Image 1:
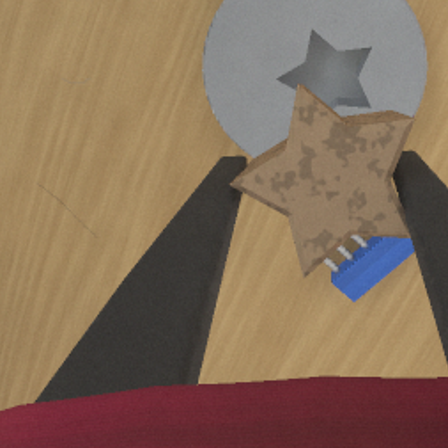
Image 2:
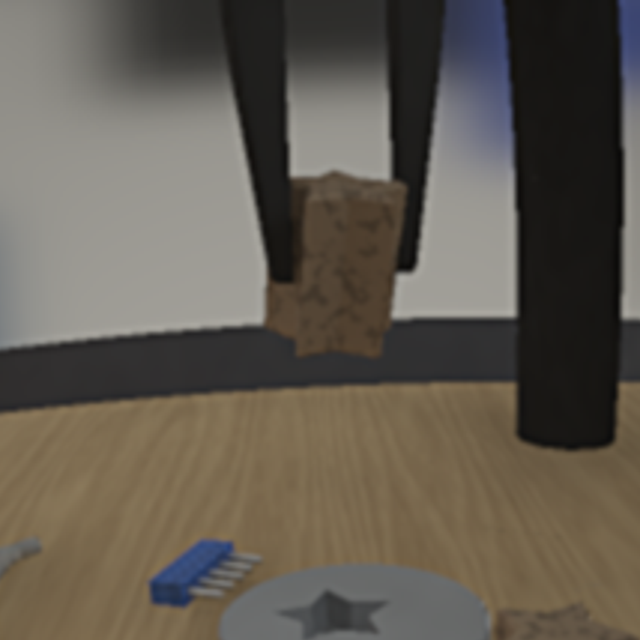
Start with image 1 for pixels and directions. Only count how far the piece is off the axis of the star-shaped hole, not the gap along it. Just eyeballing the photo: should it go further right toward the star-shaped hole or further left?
It should go further right.

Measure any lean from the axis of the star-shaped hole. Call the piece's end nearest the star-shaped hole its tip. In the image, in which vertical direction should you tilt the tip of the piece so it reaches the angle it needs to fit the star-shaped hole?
Up

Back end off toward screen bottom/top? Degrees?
Toward screen top, 14°
